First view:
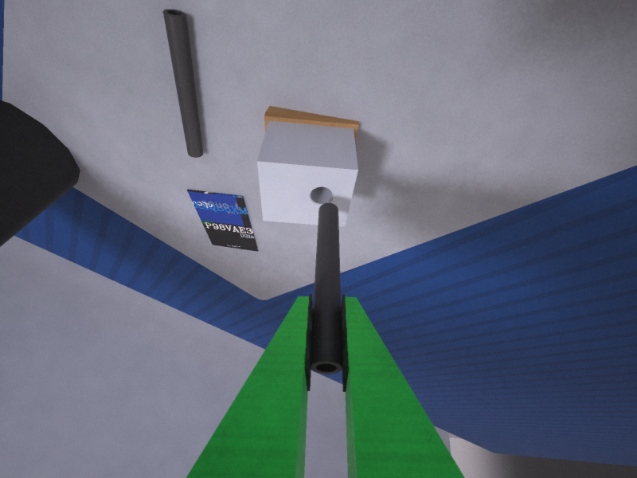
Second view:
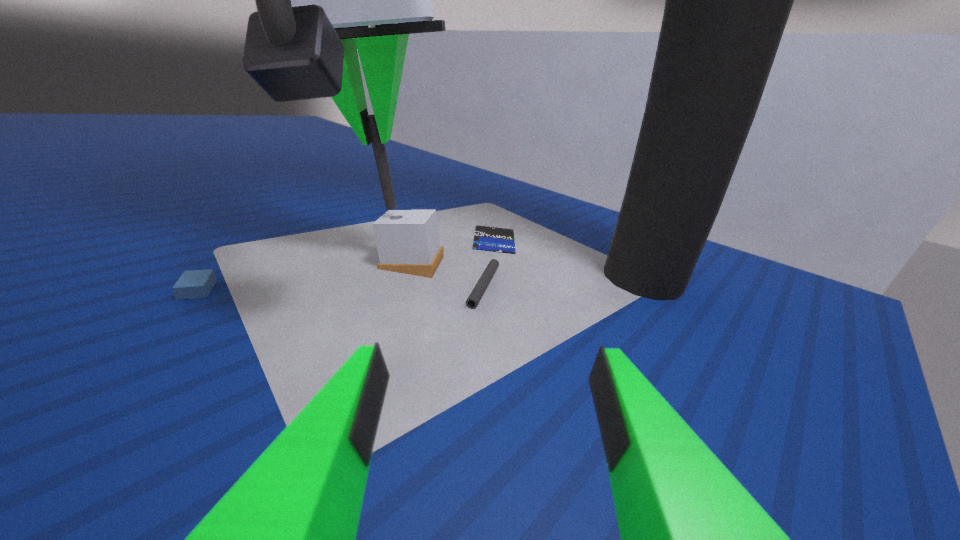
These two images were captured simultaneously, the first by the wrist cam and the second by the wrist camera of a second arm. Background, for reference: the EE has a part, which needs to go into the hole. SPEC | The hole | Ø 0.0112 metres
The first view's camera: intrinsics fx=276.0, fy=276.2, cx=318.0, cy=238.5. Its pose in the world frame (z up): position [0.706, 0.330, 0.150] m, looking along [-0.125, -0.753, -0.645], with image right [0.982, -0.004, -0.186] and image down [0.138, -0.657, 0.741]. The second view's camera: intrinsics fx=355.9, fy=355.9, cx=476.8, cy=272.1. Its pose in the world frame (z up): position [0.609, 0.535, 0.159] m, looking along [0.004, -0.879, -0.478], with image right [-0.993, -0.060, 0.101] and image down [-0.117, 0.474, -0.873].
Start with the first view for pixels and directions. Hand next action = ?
Tilt the part's tail end 7° further from the camera, pivoting on its tip. Shift the part 4 mm to the left and 2 mm nearer to the camera. Then slide it straight in.
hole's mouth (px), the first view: (321, 196)
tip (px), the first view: (328, 210)
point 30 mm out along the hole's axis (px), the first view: (320, 242)
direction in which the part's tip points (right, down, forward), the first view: [0.04, -0.68, 0.73]
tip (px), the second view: (391, 207)
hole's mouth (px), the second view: (396, 217)
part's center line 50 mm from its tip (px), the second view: (379, 149)
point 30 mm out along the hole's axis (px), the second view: (390, 183)
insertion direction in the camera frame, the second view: [0.06, 0.89, 0.46]
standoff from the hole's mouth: 8 mm
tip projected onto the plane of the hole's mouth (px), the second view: (392, 216)
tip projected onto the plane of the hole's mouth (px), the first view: (328, 199)
